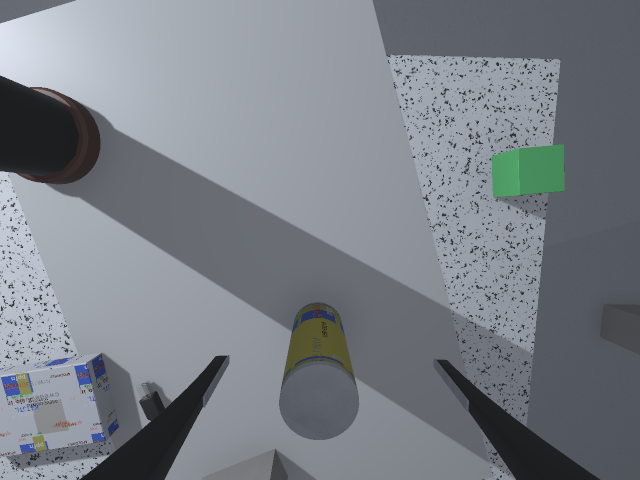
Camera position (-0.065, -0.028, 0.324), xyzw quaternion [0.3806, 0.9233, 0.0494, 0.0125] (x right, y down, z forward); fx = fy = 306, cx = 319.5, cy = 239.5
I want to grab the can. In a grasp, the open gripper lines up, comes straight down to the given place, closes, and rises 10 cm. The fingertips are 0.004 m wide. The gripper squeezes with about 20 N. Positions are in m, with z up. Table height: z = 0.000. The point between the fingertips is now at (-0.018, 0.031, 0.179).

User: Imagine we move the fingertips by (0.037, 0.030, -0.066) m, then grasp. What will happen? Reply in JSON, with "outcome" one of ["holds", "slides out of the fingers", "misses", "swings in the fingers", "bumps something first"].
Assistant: {"outcome": "holds"}
